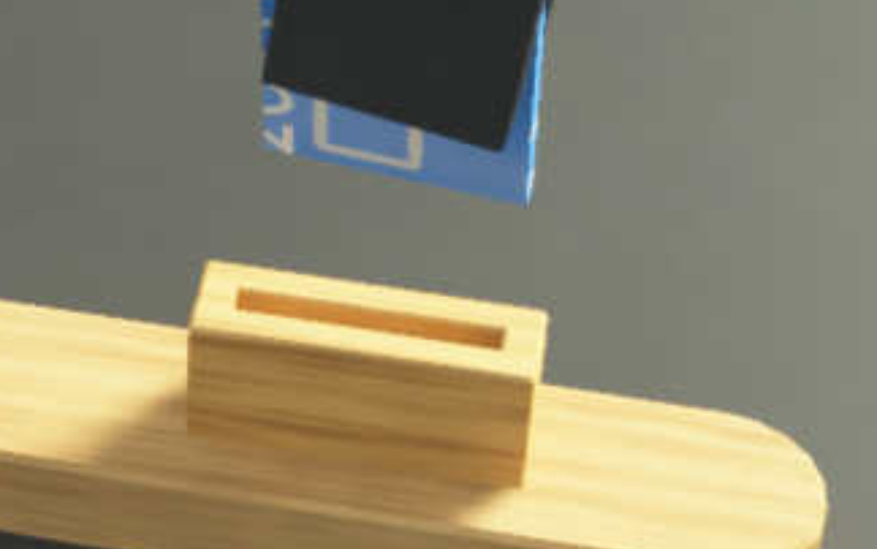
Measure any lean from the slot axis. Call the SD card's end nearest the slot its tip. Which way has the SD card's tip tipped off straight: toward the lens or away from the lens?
Away from the lens, by 15°.
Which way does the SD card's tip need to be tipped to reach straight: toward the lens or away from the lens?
Toward the lens, by 15°.
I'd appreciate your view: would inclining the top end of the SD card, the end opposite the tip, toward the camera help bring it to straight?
No
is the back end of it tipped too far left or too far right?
left
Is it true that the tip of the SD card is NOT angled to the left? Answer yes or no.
yes
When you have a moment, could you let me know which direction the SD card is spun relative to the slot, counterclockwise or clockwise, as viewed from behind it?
Clockwise
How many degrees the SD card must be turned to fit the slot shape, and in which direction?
5° counterclockwise
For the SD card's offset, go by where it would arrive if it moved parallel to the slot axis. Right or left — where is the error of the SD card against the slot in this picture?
Right
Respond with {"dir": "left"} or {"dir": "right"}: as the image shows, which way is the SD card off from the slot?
{"dir": "right"}
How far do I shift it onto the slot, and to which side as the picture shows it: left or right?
1.6 mm to the left
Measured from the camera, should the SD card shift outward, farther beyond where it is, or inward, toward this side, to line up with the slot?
Inward
